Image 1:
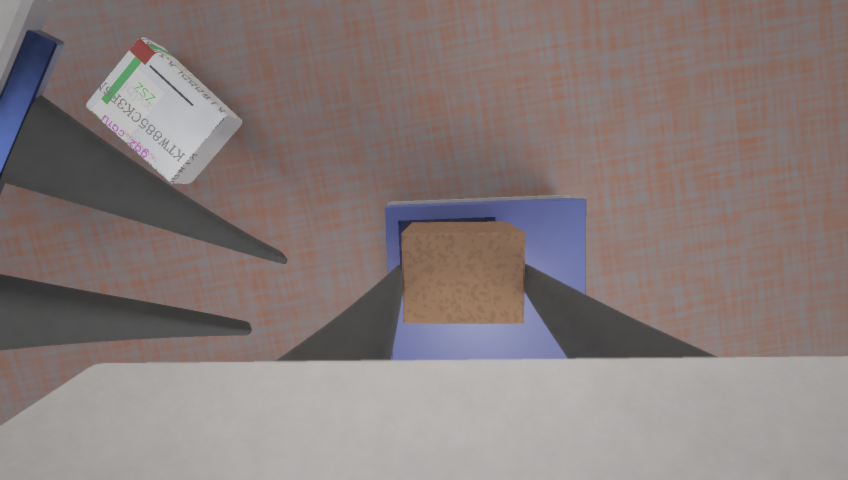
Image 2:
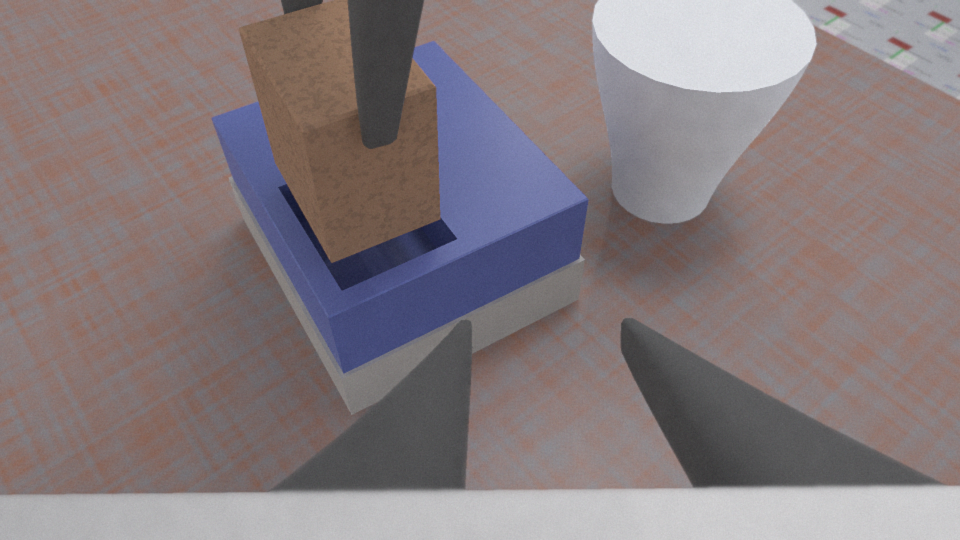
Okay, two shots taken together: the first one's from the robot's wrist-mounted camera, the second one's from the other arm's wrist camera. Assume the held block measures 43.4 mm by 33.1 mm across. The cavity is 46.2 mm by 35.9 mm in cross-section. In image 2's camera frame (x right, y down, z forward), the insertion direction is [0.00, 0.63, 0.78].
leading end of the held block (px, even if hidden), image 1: (459, 257)
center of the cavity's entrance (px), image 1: (448, 256)
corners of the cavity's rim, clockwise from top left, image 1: (398, 220), (495, 216), (497, 291), (401, 294)
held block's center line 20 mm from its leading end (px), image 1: (460, 264)
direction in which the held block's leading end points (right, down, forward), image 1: [0.05, -0.13, 0.99]
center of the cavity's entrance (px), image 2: (365, 212)
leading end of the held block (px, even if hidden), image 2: (355, 192)
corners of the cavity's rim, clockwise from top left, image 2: (277, 187), (384, 145), (457, 239), (341, 291)
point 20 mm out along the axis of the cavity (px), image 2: (355, 161)
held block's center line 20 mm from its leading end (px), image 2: (347, 140)
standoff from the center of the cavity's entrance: 4.0 mm
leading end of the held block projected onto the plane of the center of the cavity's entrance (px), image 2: (357, 201)
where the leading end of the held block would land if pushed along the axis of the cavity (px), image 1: (458, 255)

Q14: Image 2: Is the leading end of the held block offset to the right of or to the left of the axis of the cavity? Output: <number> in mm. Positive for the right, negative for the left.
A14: -1.6

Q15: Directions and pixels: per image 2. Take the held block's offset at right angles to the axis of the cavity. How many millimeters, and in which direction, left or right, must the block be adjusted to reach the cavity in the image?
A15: 1.6 mm, right

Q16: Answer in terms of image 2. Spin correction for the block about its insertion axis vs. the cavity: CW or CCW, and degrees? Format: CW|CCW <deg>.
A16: CCW 2

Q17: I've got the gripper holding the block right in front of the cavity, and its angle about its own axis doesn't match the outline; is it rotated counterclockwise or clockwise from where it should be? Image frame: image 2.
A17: It's rotated 2° clockwise from where it should be.

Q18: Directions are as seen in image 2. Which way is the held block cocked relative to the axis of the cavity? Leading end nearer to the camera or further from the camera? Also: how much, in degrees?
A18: 2° further

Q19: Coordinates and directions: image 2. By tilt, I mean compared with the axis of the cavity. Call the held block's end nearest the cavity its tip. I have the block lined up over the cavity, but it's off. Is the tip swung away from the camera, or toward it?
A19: Away from the camera.

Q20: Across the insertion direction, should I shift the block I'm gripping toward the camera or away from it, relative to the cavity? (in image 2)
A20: I should shift it toward the camera.

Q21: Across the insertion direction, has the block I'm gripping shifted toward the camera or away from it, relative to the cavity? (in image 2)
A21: It has shifted away from the camera.
